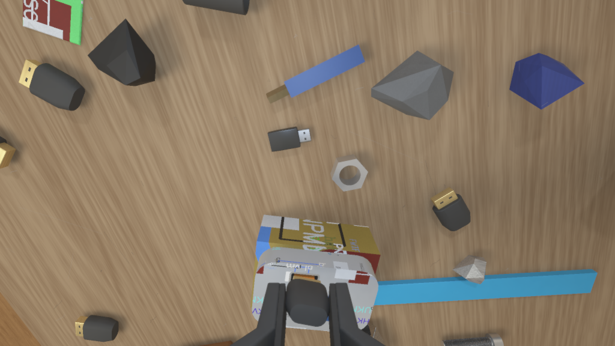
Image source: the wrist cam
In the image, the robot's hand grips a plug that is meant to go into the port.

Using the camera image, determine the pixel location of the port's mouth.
[304, 279]
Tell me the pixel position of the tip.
[305, 283]
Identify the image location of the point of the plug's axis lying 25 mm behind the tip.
[308, 312]
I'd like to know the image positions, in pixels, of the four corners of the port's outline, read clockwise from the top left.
[291, 273], [318, 275], [316, 285], [290, 282]
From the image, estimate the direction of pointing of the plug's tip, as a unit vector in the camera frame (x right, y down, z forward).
[-0.05, -0.08, 1.00]
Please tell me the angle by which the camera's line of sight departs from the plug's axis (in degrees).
26°
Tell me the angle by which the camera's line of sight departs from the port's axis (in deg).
41°
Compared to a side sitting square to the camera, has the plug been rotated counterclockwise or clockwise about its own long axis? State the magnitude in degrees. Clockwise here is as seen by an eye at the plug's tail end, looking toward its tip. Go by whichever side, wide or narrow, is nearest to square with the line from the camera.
clockwise, 17°
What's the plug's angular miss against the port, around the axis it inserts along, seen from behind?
5 degrees clockwise
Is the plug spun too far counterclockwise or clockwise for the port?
Clockwise
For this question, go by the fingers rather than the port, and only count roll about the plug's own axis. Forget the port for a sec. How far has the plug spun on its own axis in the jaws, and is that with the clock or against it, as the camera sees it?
12 degrees with the clock
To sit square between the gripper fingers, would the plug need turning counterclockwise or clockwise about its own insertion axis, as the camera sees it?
Counterclockwise
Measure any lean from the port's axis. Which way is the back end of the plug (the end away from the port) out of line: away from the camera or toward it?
Toward it
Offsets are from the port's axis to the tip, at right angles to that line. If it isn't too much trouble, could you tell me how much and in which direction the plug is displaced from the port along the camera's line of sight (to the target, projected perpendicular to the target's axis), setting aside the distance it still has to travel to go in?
6.3 mm toward the camera
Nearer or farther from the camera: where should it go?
farther
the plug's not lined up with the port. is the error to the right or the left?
to the right
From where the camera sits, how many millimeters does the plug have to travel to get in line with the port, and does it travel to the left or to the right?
0.9 mm, to the left
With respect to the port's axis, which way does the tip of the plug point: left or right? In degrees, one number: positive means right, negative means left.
-2
